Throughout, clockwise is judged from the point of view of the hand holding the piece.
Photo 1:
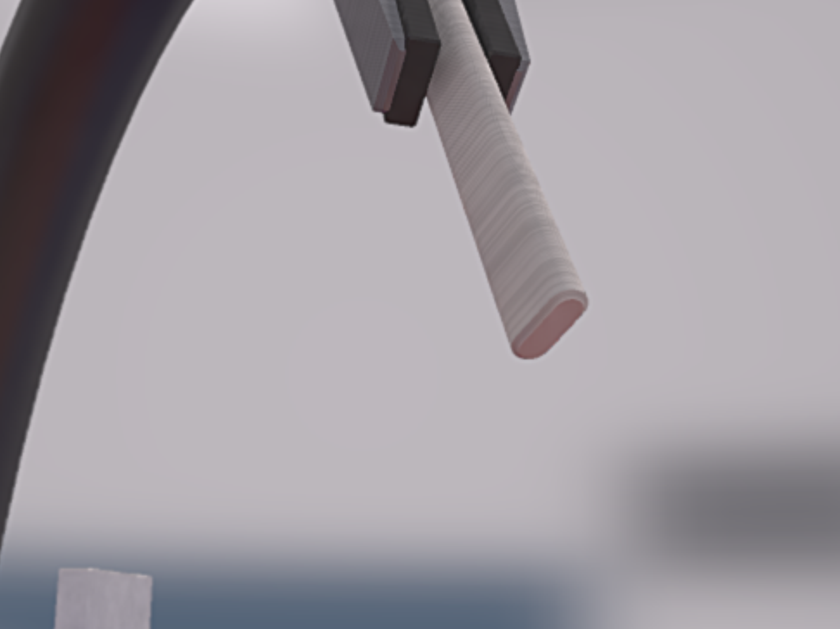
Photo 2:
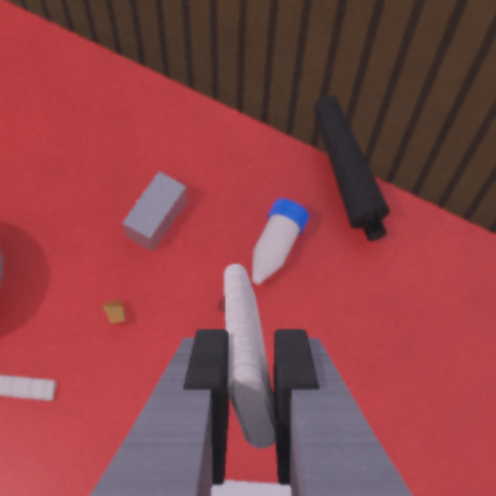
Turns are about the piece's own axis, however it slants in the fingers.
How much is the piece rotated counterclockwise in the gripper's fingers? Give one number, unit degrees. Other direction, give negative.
19
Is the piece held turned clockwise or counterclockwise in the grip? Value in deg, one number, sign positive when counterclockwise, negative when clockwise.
19
